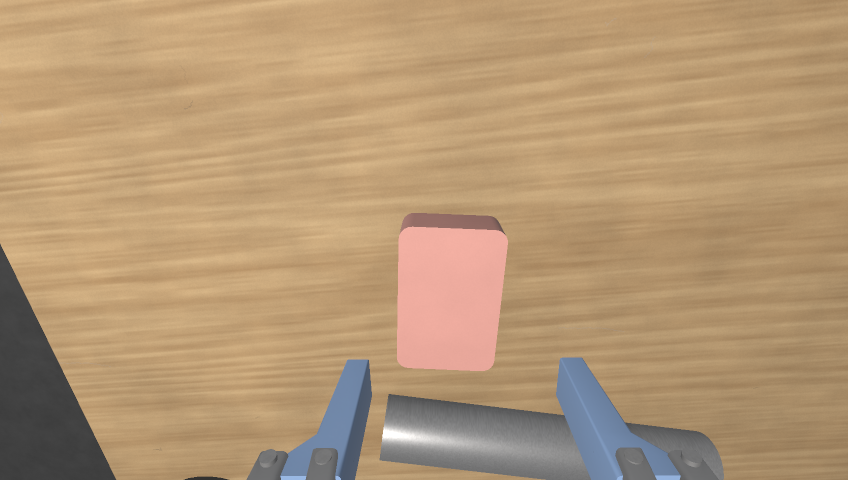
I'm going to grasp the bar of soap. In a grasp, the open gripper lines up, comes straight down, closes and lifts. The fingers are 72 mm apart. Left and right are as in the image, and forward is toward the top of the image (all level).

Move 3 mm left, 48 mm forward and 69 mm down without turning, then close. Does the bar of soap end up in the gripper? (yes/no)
no

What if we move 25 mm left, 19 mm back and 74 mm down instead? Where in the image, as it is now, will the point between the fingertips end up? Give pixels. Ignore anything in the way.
(410, 318)

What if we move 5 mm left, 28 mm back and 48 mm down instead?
(445, 360)

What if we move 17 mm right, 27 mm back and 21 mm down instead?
(495, 394)
